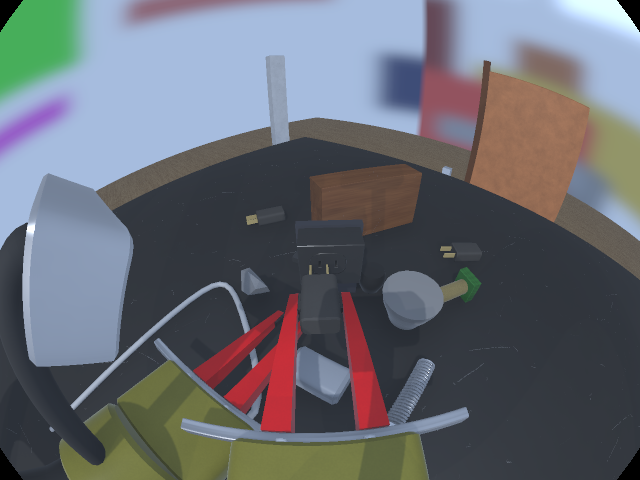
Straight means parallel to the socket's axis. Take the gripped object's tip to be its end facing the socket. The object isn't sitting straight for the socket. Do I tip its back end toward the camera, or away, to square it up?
Away
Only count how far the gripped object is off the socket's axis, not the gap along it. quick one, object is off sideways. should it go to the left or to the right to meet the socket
to the right
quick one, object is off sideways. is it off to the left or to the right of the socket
to the left
